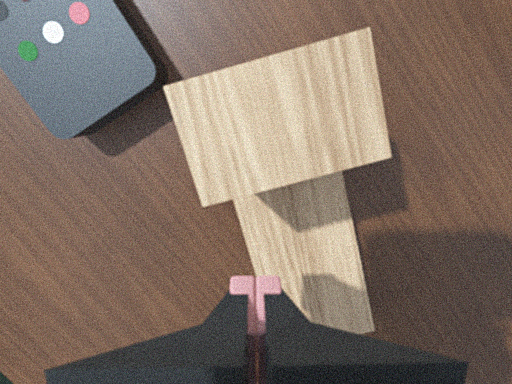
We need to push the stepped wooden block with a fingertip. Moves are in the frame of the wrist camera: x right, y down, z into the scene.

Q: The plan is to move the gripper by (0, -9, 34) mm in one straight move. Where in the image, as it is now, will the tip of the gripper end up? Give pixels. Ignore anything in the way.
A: (255, 252)

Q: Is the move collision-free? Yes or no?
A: Yes
